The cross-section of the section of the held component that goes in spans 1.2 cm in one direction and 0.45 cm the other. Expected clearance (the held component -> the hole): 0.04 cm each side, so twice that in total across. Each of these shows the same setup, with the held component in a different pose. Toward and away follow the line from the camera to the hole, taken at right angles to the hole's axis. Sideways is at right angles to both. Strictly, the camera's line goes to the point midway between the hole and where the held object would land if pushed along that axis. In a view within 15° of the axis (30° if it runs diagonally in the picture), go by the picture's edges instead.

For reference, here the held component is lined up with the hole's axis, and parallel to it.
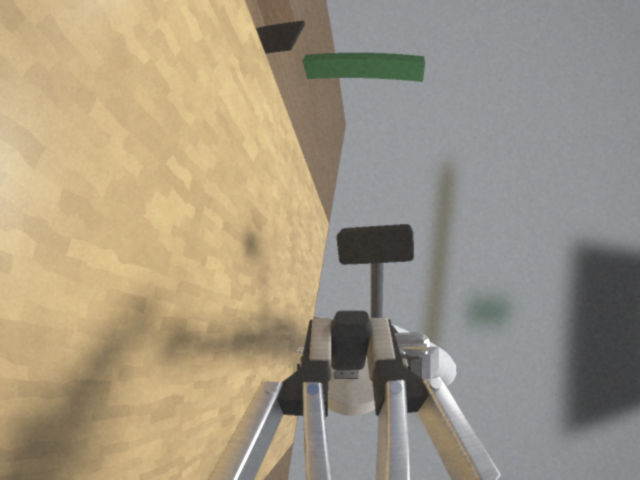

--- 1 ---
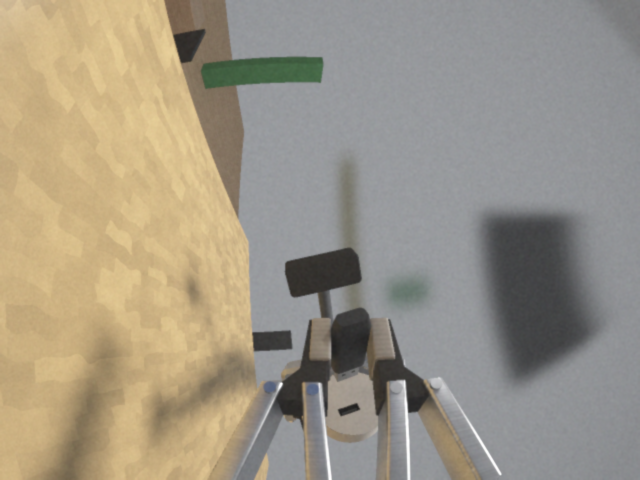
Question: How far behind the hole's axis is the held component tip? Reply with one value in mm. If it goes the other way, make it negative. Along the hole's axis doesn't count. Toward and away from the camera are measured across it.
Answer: +8.2

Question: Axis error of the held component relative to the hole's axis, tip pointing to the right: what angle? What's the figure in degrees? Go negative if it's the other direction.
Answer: +2

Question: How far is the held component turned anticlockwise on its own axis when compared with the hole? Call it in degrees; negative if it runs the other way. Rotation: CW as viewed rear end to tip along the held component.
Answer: +2

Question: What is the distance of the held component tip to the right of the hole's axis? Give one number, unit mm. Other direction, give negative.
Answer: -5.9

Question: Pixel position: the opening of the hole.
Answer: (349, 409)

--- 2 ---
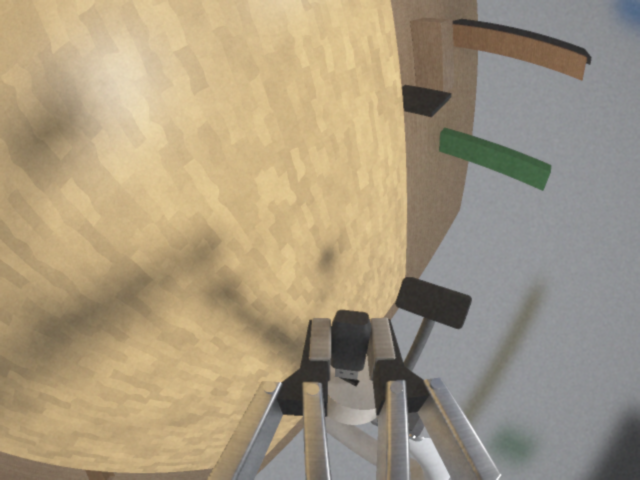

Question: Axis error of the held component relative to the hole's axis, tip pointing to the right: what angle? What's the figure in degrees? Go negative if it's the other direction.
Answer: +9

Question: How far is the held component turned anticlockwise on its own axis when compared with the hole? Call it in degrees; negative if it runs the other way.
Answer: +19

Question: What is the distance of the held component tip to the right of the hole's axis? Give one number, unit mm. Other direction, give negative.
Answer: -1.5

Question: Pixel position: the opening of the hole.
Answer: (347, 378)

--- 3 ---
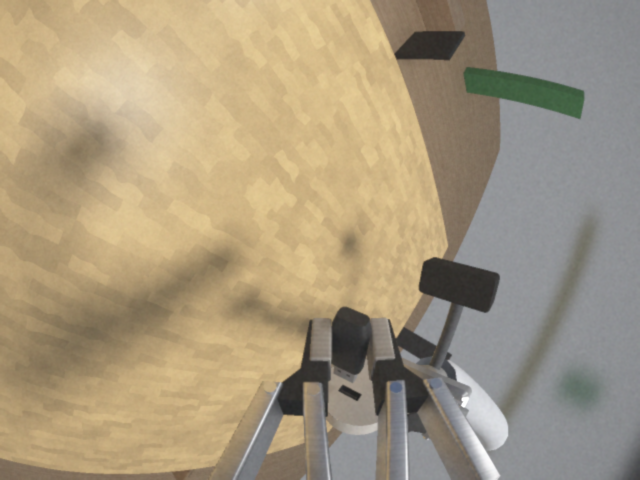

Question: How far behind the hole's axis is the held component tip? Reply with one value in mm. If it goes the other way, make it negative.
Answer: +4.2

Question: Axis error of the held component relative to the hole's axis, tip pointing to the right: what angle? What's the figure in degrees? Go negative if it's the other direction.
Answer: -1

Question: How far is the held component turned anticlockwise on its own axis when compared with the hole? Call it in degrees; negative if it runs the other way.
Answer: +2

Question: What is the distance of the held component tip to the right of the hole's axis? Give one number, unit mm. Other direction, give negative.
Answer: -3.7

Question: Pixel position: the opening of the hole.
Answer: (349, 392)

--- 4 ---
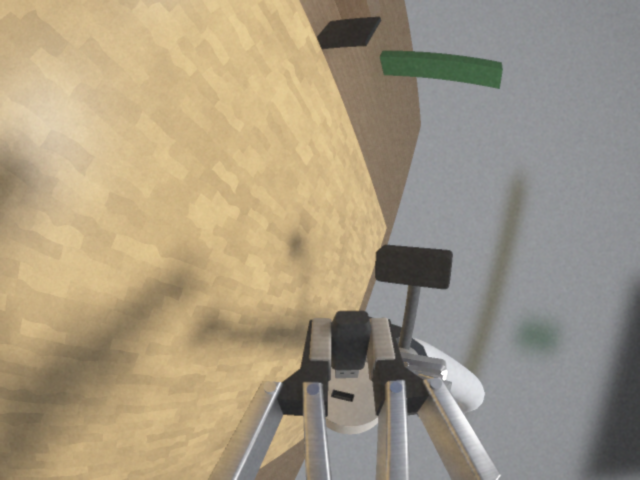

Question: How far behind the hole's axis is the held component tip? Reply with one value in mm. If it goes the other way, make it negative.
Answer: +6.3

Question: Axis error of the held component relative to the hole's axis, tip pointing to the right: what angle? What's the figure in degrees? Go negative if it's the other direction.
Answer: 0

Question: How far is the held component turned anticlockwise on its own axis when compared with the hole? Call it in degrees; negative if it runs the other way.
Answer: +16

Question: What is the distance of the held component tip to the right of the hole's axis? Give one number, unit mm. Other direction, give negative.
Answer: +1.0

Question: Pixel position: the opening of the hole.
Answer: (342, 395)
